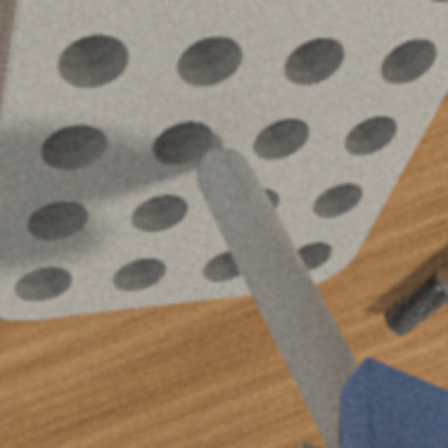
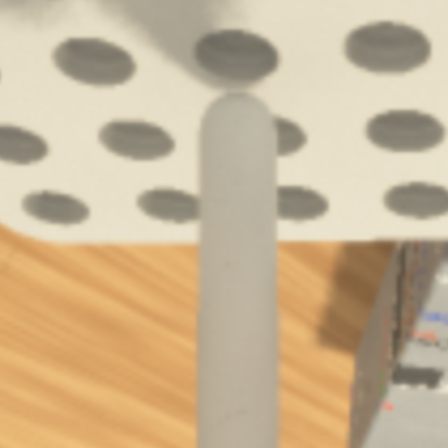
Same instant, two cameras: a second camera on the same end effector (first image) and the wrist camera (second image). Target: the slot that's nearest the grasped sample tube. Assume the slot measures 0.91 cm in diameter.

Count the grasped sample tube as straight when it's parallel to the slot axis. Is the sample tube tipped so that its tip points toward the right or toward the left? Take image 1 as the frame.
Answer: Its tip points toward the left.

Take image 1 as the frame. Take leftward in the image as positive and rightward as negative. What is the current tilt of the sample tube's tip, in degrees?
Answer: 4°

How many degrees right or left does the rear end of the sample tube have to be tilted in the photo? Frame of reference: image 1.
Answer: 4° left.

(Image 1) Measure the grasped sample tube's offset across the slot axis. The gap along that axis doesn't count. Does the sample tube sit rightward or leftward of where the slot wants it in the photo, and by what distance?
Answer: Rightward, 3.5 mm

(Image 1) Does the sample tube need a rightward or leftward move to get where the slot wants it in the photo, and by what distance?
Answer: Leftward, 3.5 mm

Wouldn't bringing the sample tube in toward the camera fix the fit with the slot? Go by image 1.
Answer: Yes

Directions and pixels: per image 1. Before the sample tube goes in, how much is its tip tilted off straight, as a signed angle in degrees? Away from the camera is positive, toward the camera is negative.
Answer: +5°
